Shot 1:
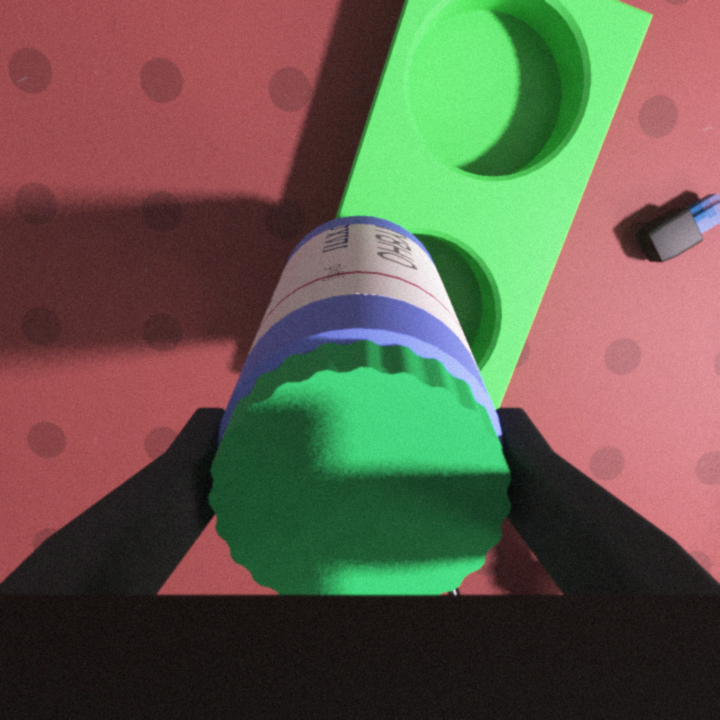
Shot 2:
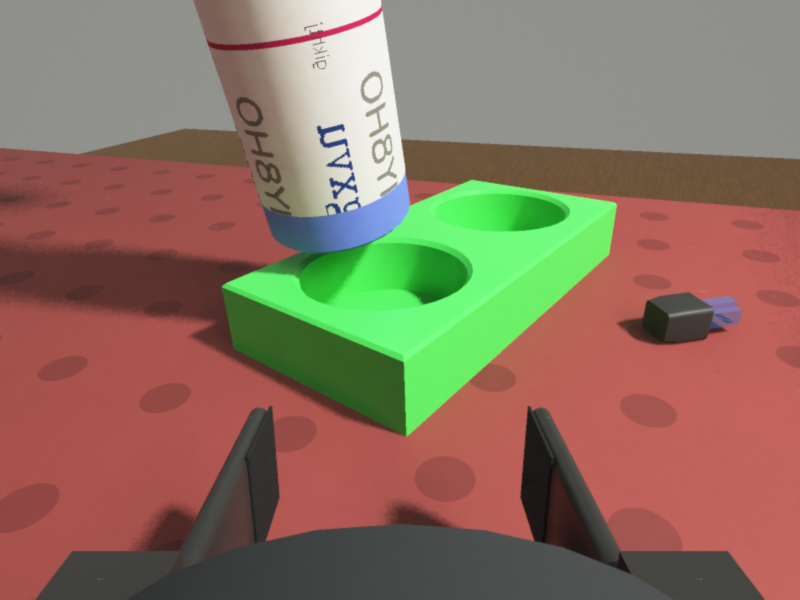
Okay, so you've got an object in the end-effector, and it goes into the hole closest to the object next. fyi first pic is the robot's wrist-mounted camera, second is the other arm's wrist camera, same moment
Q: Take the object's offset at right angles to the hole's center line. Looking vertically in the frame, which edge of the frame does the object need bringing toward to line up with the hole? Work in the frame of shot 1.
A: The bottom edge

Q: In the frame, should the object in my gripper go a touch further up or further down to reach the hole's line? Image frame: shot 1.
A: down

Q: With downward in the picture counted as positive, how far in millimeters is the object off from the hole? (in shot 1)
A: -11.5 mm

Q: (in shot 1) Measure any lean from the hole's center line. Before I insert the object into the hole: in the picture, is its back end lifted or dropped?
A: Dropped

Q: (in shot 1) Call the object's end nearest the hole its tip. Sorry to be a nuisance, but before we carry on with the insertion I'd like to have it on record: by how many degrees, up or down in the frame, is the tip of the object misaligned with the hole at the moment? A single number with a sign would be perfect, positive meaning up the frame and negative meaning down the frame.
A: +12°

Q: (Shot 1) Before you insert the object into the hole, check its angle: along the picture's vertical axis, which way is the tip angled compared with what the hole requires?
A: Up

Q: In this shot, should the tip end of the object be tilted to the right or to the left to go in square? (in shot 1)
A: It should be tilted to the left.

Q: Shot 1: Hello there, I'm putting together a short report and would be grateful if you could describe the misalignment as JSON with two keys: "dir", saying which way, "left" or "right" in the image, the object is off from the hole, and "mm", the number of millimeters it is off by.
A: {"dir": "left", "mm": 22.5}

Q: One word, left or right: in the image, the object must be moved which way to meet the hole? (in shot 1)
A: right

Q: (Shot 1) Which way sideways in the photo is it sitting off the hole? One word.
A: left
